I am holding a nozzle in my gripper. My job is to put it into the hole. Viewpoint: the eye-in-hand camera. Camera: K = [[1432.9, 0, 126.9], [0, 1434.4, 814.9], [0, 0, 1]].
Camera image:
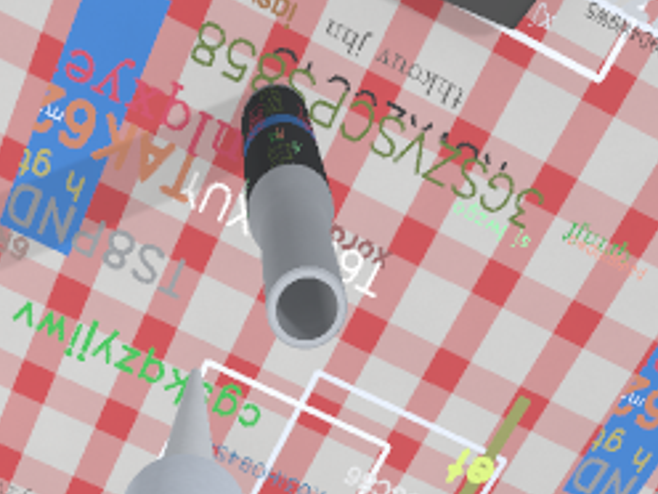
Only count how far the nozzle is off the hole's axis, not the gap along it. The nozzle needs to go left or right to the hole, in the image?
Right
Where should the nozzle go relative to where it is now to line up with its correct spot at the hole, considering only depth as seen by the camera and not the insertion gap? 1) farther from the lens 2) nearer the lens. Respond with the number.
2
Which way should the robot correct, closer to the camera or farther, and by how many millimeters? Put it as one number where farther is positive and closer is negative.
-4.2 mm
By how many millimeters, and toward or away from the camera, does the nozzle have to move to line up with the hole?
4.2 mm toward the camera.
